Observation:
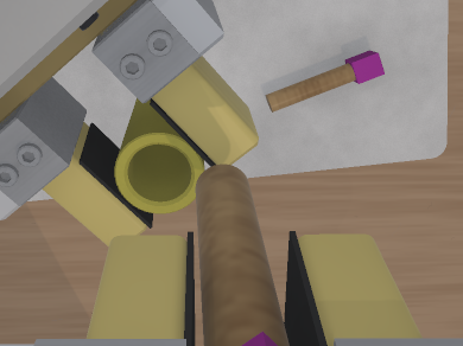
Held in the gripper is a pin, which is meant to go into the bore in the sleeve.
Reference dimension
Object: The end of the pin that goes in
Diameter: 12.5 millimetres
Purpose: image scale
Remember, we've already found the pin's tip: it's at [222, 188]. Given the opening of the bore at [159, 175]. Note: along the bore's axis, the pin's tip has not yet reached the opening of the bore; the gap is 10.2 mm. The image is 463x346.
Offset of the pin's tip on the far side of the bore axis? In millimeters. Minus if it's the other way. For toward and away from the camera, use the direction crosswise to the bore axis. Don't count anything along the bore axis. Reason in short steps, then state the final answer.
Tip at [222, 188], bore at [159, 175]
Gap along the axis ≈ 10.2 mm
Pushed straight in, it lands at [220, 169]
Its miss has a component of 7.7 px toward the camera
Scale that way ≈ 3.62 px/mm
Offset = 7.7 / 3.62 = 2.1 mm
Answer: -2.1

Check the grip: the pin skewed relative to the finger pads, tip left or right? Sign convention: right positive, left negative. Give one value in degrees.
-2

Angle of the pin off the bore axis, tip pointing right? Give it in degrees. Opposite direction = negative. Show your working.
Tip at [222, 188]
30 mm back along its center line: [234, 266]
If it were straight, that would be at [229, 265]
The difference has a component of 5.2 px right
At about 5.52 px/mm, that's 5.2 / 5.52 = 0.9 mm
Its tail end leans asin(0.9 / 30) = 2° that way, so its tip points left
Answer: -2

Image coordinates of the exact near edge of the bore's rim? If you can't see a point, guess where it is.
[159, 145]

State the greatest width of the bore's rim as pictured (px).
64 px

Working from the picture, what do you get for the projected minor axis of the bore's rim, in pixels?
57 px

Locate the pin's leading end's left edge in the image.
[195, 188]

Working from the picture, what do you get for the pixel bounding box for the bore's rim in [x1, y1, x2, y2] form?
[127, 145, 191, 203]

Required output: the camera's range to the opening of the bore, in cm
14.2 cm

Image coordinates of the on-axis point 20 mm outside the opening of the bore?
[153, 216]

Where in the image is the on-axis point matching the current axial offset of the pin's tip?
[156, 194]
